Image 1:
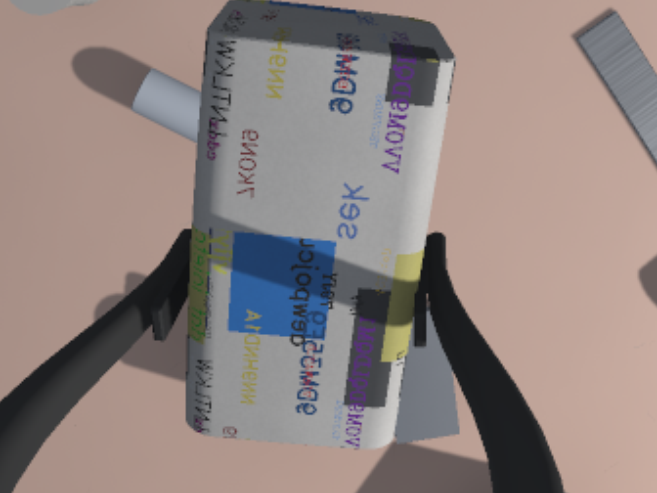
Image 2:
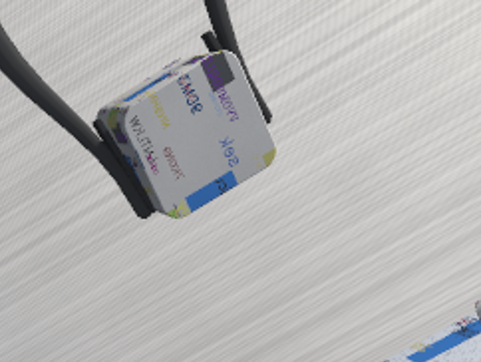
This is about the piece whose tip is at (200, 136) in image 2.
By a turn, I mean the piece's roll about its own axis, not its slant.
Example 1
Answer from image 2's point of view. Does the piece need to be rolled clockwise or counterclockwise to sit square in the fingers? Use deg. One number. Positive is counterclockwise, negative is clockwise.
6

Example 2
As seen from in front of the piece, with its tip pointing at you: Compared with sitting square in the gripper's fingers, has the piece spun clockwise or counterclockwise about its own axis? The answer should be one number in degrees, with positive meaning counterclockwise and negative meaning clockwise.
-6
